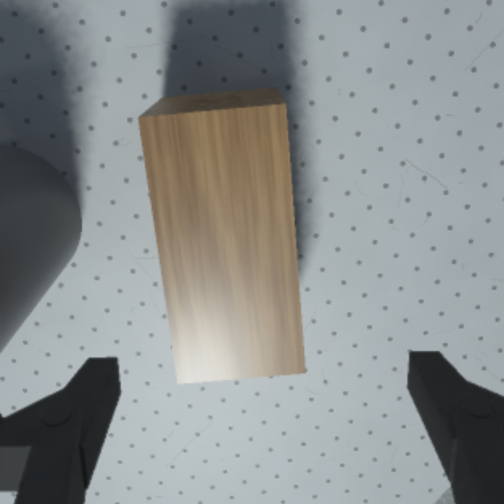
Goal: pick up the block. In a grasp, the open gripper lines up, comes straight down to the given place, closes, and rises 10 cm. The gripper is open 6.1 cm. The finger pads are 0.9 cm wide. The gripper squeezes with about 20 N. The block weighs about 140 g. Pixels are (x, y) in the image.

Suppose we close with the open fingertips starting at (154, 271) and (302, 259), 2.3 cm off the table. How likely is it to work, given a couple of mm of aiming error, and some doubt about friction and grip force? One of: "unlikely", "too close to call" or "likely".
likely
